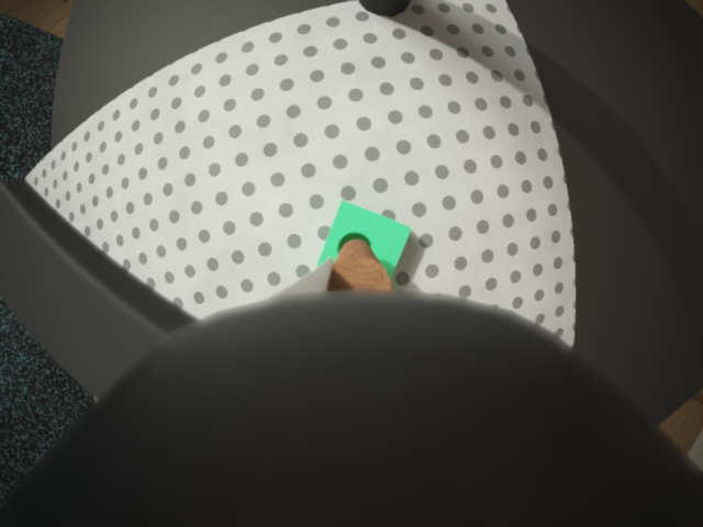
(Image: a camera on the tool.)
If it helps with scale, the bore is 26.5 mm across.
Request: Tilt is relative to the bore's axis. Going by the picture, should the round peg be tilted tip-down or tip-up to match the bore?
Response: tip-up
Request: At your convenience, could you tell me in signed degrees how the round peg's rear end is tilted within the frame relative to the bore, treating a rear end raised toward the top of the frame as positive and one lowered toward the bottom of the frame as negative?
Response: +4°
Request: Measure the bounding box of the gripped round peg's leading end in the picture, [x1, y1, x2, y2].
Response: [340, 239, 372, 271]
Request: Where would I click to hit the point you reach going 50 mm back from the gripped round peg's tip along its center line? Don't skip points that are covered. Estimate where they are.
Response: (356, 265)
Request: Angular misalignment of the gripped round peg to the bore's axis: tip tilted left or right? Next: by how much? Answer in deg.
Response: 0°
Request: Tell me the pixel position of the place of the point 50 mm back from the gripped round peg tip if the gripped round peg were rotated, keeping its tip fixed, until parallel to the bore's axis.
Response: (357, 272)
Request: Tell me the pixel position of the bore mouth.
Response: (355, 250)
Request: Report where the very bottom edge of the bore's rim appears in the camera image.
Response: (355, 266)
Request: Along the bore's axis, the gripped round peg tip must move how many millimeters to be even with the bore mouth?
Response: Can't tell exactly when looking along the axis: roughly 12 to 36 mm. A side view would help.
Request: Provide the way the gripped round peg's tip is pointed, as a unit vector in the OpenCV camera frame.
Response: [0.01, -0.13, 0.99]
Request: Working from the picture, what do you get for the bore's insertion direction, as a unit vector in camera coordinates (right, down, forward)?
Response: [0.01, -0.20, 0.98]
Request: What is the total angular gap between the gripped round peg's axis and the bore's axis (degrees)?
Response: 4°
